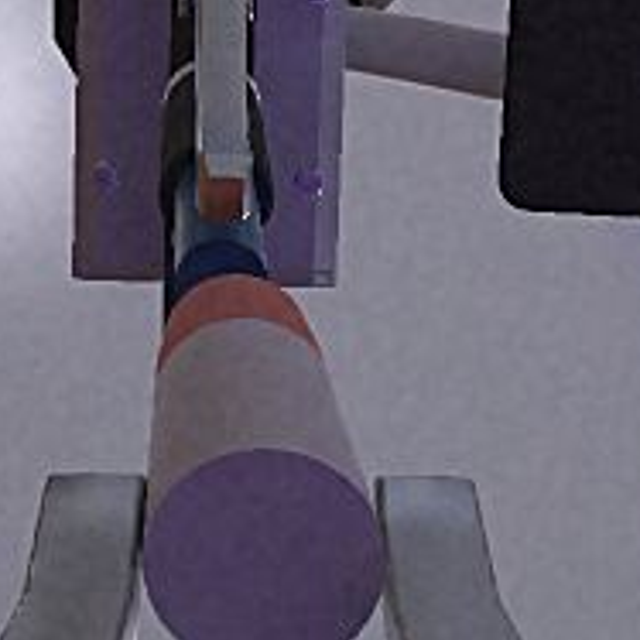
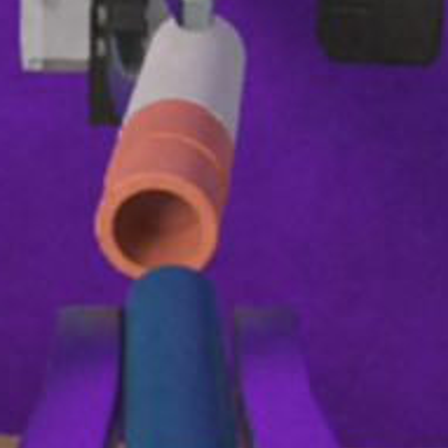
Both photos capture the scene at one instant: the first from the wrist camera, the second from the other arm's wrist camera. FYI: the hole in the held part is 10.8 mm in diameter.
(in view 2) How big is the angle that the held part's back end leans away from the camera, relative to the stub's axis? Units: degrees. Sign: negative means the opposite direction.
0
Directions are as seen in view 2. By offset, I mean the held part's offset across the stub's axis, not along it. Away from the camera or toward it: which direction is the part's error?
Toward the camera.
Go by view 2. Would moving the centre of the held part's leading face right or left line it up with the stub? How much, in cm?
0.14 cm right
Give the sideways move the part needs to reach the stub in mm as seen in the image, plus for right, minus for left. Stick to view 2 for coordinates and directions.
+1.4 mm
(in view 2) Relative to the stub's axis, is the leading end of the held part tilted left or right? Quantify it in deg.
6° left
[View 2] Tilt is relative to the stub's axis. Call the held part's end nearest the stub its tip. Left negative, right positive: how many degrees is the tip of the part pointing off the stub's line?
-6°
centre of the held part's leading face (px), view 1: (236, 345)
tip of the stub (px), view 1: (221, 283)
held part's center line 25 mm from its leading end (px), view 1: (244, 405)
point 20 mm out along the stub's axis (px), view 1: (224, 341)
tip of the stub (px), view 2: (172, 305)
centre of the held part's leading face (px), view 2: (156, 230)
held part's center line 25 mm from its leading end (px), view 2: (174, 153)
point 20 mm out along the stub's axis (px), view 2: (168, 228)
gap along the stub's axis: 1.67 cm
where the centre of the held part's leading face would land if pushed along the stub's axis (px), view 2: (158, 295)
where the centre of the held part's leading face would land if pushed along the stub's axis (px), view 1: (232, 297)
